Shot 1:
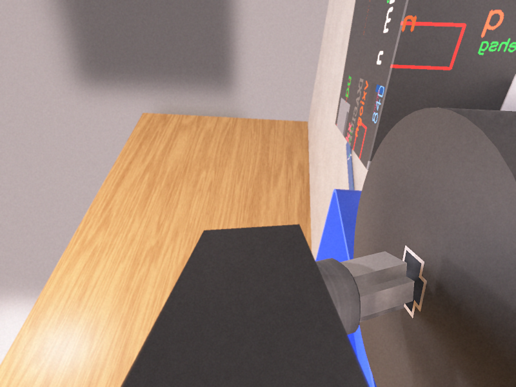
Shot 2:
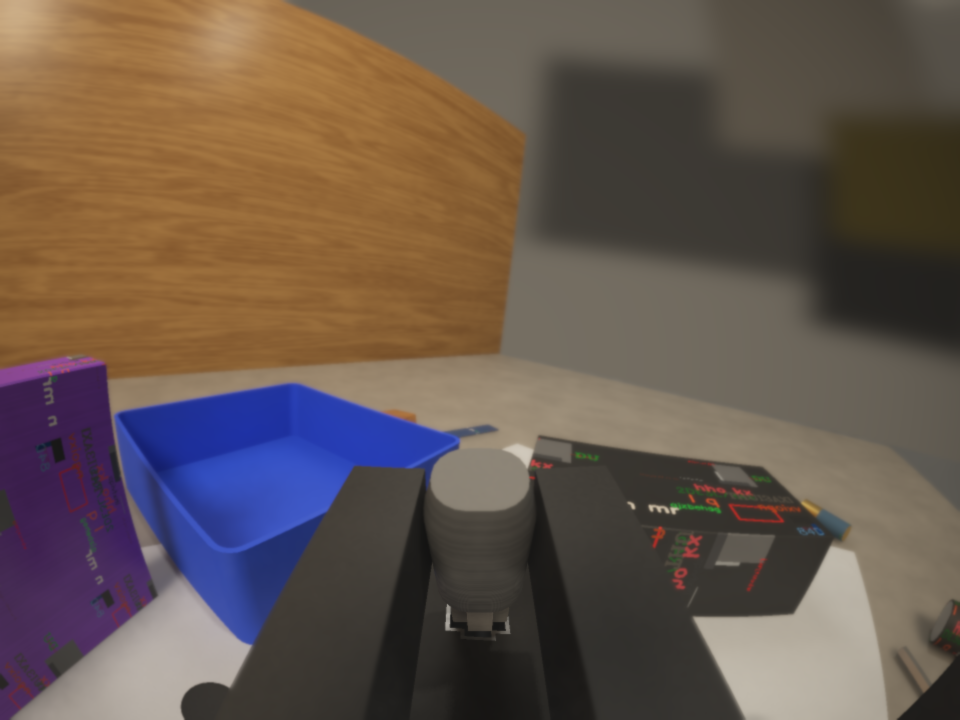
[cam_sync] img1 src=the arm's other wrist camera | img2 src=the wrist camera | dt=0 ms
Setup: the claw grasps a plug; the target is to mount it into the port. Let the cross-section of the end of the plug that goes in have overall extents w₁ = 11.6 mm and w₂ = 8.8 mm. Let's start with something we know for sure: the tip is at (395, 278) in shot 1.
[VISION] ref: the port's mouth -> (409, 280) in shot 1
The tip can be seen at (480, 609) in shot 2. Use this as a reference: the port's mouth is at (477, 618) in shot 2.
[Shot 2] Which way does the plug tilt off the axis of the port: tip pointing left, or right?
Right
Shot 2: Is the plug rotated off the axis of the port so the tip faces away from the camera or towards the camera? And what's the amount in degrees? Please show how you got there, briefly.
If it were straight, the plug would be seen about 45° from end-on
It's seen about 22° from end-on
Its back end leans 45 - 22 = 23° towards the camera, so its tip points away from the camera
Final answer: 23 deg away
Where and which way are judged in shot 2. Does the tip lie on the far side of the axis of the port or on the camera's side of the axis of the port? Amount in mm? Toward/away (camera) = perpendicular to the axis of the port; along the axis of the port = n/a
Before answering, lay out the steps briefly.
Shot 2: tip at (480, 609), port at (477, 618)
Shot 1: tip at (395, 278), port at (409, 280)
Let g be the gap along the axis, d the offset away from shot 2's camera, and s the offset to the right in shot 2
s ≈ 0.2 mm
In shot 2 it looks 2.2 mm out along the axis: 0.68 g + 0.73 d = 2.2
In shot 1 it looks 3.0 mm out along the axis: 0.9 g + 0.35 d - 0.26 s = 3.0
Solving: g = 3.5 mm, d = -0.2 mm
Final answer: 0.2 mm to the camera's side
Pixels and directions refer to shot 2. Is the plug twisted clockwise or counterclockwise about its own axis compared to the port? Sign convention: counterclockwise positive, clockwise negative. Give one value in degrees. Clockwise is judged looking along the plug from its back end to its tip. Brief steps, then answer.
Across its tip, its midline runs from (453, 608) to (506, 608)
Matched to the port, that would run from (453, 608) to (506, 608)
So it's rolled about 0°
Final answer: 0
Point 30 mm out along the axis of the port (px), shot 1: (284, 269)
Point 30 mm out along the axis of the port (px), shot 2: (496, 512)
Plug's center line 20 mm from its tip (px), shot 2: (480, 570)
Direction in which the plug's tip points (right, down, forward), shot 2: [0.00, 0.85, 0.53]
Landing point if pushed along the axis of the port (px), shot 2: (478, 618)
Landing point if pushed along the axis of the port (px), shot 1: (409, 279)
